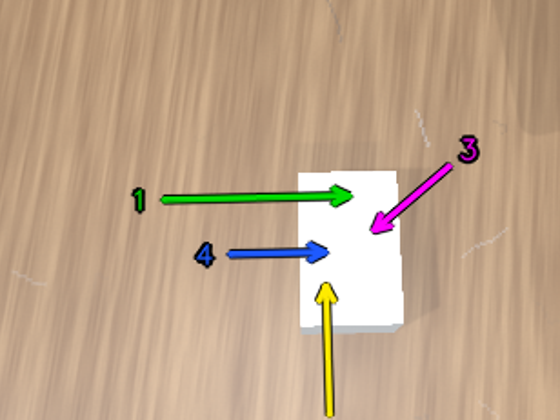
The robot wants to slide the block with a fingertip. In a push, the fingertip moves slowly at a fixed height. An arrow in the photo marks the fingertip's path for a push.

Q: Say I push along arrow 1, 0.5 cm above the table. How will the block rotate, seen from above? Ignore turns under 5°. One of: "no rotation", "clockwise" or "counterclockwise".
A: clockwise
